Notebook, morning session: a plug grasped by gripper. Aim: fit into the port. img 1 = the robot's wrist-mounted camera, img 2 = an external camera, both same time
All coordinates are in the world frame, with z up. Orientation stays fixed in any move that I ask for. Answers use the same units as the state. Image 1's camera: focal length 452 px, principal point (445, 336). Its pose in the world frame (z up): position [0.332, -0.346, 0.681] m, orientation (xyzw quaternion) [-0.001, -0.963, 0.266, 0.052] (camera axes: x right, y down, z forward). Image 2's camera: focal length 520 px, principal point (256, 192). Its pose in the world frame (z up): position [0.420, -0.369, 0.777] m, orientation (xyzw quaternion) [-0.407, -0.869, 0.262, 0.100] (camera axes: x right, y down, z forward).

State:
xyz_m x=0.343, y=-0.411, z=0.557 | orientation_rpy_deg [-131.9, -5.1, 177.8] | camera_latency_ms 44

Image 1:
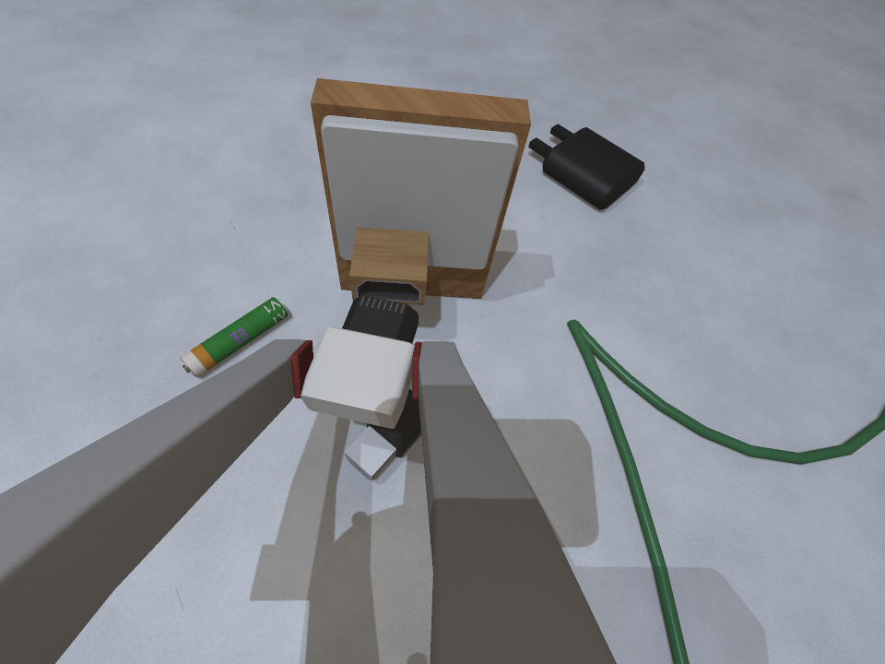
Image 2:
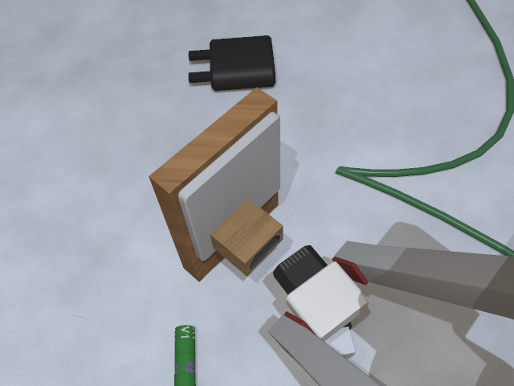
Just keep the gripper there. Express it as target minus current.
x=0.000, y=0.000, z=0.000
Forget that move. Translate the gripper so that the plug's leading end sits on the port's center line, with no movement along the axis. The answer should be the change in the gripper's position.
x=0.001, y=0.000, z=-0.014
